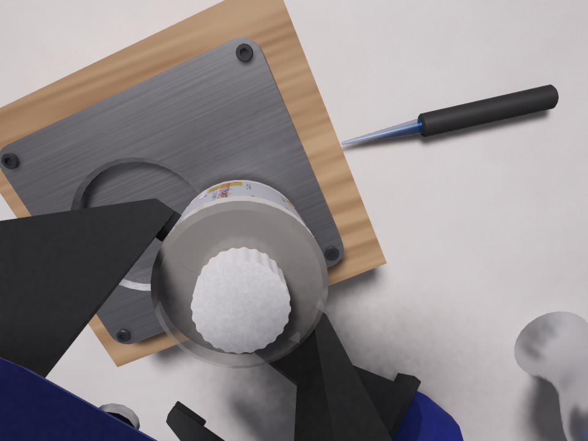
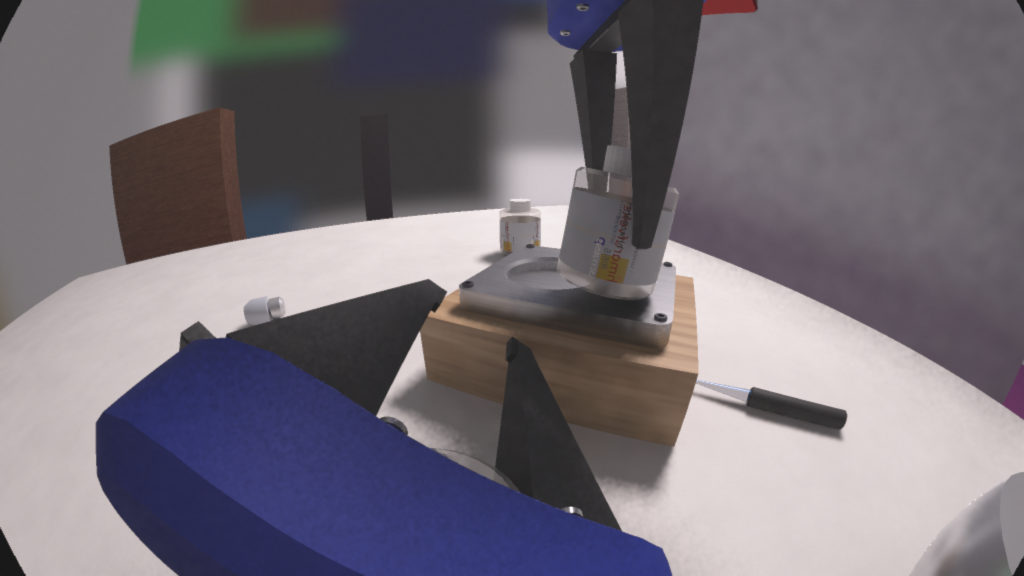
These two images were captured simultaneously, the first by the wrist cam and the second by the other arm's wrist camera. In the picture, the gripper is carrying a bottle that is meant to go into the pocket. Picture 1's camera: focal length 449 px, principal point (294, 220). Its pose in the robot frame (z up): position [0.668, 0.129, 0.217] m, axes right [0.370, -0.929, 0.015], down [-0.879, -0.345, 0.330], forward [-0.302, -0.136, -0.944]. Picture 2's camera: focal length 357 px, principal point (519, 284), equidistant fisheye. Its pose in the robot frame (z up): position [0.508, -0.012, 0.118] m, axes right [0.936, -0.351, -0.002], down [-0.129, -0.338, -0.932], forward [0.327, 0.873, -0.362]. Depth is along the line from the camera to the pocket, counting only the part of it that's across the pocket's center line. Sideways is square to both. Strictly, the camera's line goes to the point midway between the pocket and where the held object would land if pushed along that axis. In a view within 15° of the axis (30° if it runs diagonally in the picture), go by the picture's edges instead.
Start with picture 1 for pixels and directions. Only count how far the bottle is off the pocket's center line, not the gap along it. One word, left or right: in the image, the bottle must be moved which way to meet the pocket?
left

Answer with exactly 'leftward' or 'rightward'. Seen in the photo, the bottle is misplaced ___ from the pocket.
rightward

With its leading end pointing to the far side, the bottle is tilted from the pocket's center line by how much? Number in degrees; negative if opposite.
9

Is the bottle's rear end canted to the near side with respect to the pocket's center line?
yes

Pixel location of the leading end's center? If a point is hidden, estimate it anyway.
(241, 242)

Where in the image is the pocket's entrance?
(142, 227)

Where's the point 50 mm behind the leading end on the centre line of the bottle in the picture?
(241, 289)

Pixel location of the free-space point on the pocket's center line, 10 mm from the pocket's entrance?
(134, 236)

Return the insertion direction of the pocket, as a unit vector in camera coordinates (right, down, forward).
[-0.02, -0.33, 0.94]

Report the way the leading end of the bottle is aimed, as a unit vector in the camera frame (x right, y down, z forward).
[-0.11, -0.20, 0.97]

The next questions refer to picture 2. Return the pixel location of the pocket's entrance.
(552, 271)

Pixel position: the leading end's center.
(604, 281)

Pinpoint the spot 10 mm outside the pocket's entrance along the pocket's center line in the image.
(552, 254)

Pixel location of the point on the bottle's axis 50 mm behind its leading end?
(628, 178)

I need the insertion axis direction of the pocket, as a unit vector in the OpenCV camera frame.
[0.00, 0.93, 0.36]

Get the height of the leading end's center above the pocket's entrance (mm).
5.8 mm

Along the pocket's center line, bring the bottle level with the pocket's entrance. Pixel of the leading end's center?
(603, 292)

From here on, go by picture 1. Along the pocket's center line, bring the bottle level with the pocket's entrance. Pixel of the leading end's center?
(242, 237)
